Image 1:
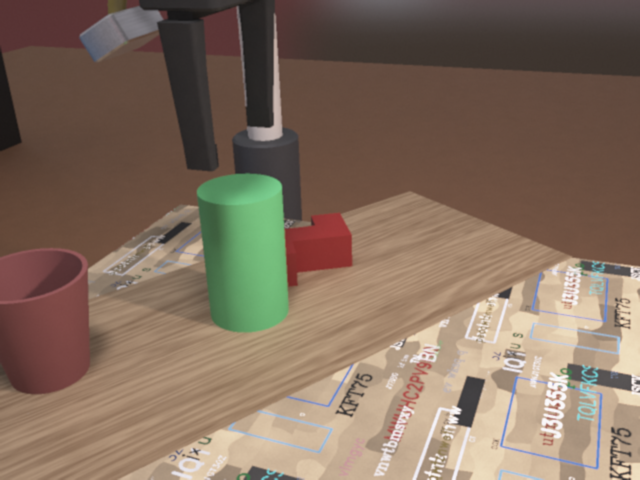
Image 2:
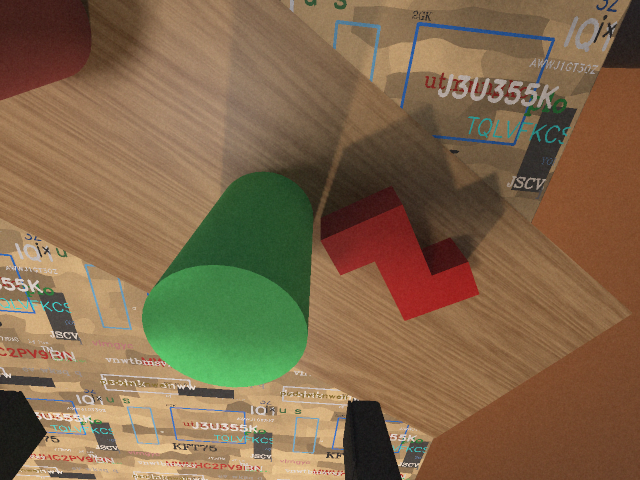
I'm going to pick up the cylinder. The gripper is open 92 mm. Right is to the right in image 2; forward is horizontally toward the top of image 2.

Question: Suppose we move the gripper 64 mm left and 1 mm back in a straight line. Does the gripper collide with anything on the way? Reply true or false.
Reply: false
